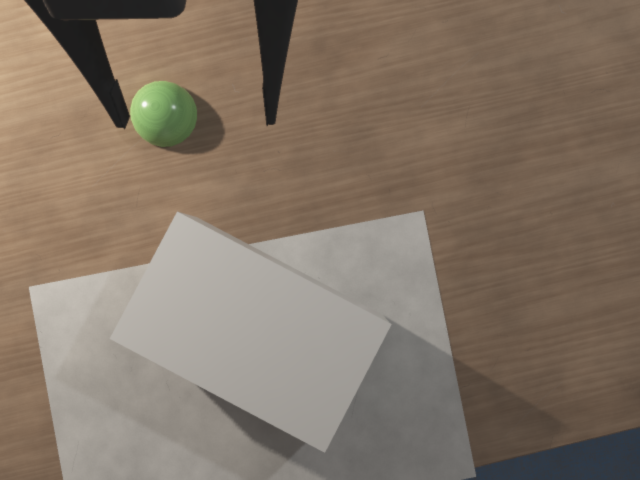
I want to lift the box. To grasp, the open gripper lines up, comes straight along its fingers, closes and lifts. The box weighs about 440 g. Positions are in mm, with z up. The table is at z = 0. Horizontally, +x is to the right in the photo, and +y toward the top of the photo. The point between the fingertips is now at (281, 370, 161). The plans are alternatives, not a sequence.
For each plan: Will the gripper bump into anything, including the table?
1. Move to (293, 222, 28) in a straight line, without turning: Yes.
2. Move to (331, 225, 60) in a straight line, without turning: Yes.
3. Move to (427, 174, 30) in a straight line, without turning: Yes.
